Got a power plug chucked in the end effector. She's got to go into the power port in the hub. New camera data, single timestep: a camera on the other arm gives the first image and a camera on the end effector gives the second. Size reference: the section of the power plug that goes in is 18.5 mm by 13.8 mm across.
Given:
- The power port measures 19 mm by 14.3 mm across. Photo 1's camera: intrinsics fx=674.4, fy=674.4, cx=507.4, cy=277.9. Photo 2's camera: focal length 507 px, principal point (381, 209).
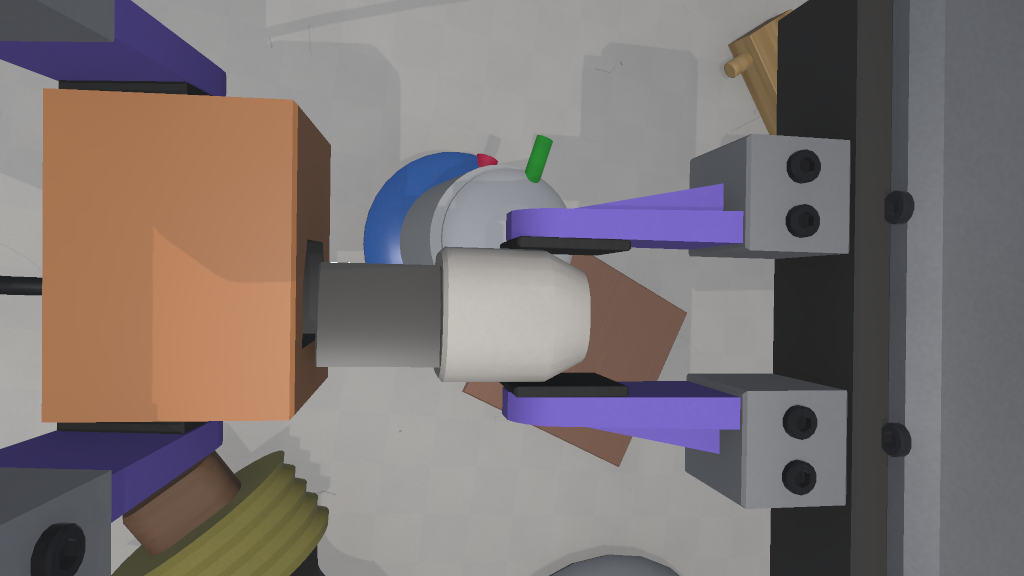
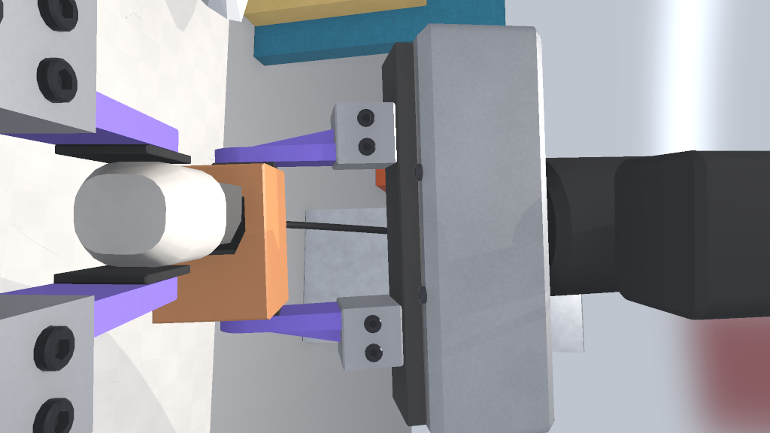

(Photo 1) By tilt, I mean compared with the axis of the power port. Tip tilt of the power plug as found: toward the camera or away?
As found, the tip is tilted 3° toward the camera.
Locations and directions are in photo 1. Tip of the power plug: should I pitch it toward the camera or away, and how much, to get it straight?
Away, 3°
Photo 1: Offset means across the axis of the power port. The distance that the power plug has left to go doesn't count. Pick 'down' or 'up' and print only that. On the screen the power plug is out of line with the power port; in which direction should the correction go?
up
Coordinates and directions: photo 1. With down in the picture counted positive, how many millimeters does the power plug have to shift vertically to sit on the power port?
-3.0 mm
